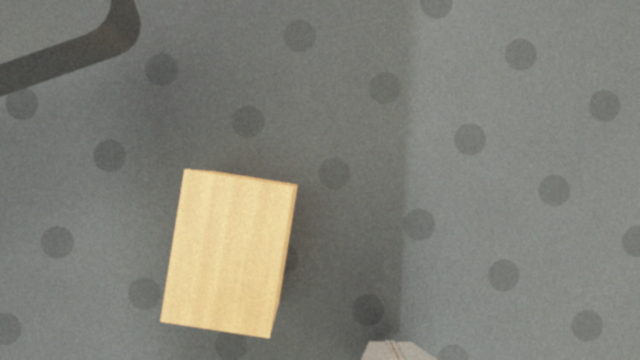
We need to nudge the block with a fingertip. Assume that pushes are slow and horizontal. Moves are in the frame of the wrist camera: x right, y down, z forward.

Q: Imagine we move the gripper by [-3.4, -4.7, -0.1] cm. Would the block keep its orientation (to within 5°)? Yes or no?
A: No
